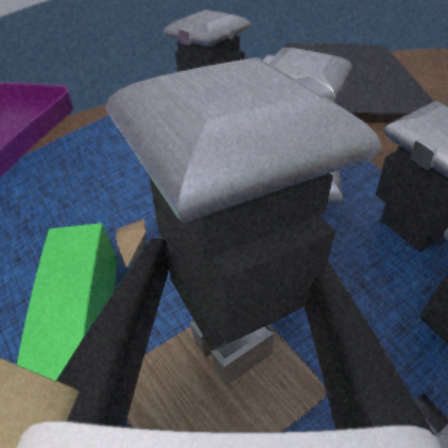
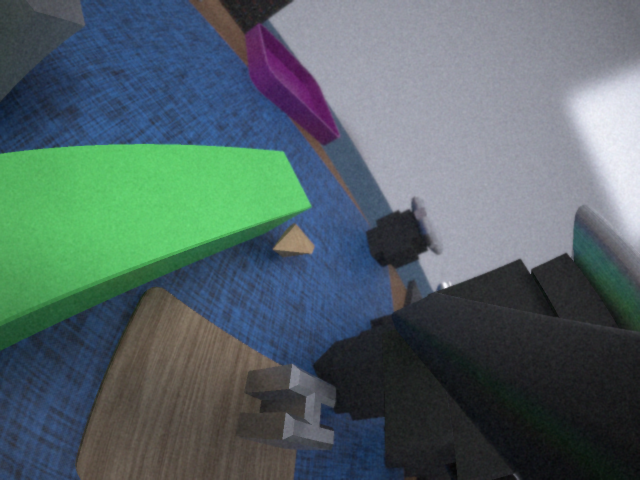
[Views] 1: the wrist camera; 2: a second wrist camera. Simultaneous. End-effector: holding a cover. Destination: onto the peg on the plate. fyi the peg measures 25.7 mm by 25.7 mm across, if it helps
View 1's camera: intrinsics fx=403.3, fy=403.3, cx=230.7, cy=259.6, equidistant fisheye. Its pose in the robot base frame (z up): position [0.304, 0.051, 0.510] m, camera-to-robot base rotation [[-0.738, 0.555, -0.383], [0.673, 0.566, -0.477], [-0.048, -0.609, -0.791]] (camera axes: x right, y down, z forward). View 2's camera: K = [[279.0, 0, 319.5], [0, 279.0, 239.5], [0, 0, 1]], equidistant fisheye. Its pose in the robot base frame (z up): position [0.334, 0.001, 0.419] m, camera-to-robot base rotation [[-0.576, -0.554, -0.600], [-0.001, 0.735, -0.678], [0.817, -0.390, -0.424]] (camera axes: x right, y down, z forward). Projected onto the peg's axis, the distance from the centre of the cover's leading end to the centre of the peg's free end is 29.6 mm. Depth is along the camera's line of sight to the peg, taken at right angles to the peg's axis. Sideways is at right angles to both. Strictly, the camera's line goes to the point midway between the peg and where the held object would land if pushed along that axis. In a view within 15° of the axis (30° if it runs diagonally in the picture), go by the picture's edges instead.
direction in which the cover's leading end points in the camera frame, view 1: [-0.01, 0.67, 0.74]

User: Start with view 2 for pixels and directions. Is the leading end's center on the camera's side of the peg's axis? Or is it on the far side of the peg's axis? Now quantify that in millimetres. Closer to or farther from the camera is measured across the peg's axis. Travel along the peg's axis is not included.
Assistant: 0.8 mm to the camera's side

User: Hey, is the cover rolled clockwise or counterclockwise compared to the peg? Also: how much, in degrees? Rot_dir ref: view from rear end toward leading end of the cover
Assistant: 7° clockwise
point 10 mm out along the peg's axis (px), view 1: [229, 313]

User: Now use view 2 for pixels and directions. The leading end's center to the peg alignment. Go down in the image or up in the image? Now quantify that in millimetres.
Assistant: 2.8 mm up
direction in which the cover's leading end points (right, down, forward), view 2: [-0.87, 0.35, 0.35]
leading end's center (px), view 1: [231, 291]

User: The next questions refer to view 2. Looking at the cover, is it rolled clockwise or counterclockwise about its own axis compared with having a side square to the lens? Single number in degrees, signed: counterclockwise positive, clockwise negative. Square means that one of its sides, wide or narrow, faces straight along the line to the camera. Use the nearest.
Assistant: -21
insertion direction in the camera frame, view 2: [-0.82, 0.39, 0.42]
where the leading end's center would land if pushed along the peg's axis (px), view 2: [316, 417]
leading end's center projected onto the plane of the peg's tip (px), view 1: [235, 330]

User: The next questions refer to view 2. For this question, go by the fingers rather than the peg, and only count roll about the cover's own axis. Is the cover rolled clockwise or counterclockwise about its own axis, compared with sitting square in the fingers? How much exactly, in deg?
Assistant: 29° counterclockwise
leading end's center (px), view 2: [402, 406]
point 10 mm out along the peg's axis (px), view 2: [343, 407]
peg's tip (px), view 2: [317, 409]
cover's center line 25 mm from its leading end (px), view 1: [232, 241]

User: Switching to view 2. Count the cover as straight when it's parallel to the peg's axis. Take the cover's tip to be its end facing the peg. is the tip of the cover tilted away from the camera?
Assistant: no

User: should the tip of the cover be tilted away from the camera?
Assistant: yes
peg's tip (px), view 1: [230, 325]
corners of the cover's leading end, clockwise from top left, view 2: [380, 329], [412, 378], [419, 469], [384, 453]
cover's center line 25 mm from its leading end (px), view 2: [490, 383]
